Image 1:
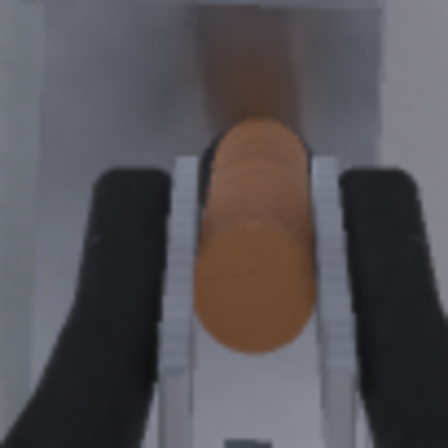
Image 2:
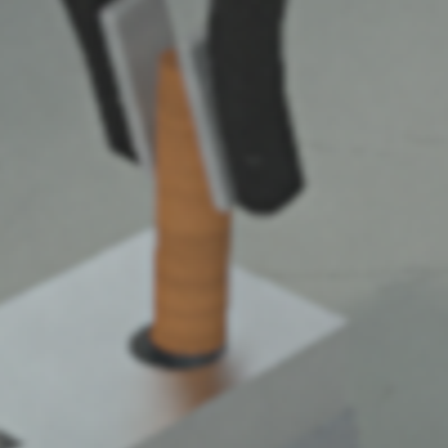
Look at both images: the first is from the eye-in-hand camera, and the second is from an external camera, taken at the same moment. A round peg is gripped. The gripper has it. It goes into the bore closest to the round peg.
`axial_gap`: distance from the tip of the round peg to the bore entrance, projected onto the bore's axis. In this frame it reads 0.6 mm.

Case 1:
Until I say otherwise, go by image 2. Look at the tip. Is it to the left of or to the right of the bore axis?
Right

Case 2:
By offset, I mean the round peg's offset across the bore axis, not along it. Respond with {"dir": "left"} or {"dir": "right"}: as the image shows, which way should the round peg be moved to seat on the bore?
{"dir": "left"}

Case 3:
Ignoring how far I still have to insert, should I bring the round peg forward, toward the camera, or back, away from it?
I should bring it forward.

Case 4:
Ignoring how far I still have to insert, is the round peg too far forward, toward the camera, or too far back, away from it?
It's too far back.

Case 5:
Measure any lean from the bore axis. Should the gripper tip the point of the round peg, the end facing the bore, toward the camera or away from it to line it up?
Away from it

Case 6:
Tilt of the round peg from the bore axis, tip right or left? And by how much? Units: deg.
3° left

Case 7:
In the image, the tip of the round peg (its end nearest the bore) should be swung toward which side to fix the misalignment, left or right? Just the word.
right
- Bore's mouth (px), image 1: [258, 181]
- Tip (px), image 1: [261, 165]
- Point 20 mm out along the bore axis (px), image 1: [260, 254]
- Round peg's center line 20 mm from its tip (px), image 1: [258, 218]
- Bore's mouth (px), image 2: [178, 344]
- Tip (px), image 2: [189, 334]
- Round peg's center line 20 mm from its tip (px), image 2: [194, 202]
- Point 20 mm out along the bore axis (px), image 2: [175, 216]
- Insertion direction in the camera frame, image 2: [-0.07, 0.86, 0.50]
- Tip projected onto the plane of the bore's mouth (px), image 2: [189, 338]
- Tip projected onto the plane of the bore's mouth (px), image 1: [260, 163]

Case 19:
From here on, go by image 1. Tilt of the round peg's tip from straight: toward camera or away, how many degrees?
Away, 5°
